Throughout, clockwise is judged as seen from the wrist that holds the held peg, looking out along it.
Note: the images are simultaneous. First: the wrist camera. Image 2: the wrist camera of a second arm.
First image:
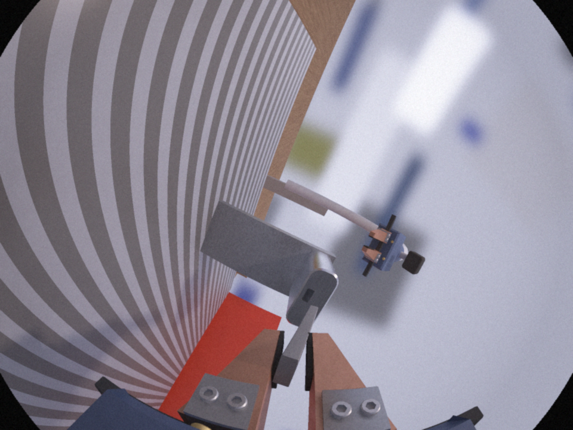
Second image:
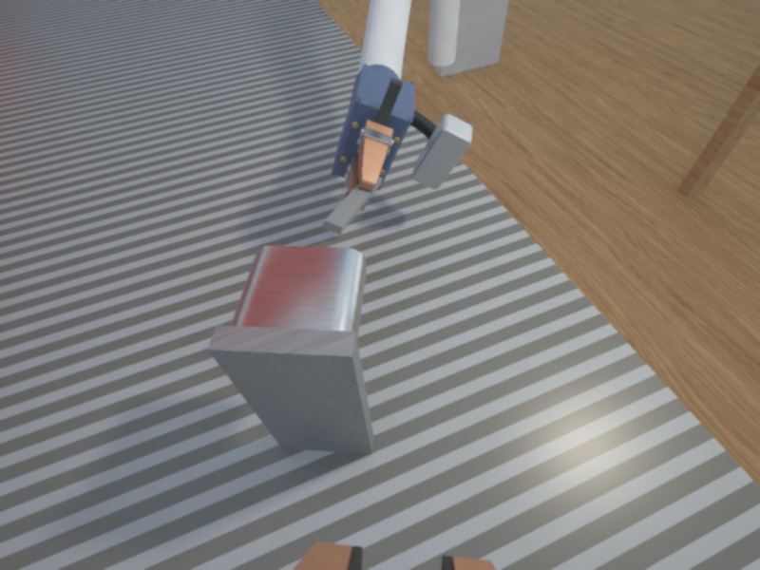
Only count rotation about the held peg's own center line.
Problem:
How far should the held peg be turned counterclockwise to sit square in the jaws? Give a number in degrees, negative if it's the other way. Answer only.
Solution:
11
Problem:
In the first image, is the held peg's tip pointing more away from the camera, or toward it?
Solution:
Away
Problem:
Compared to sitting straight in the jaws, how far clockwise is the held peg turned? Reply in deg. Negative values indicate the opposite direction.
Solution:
11
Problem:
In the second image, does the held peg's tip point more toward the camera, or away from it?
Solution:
Toward
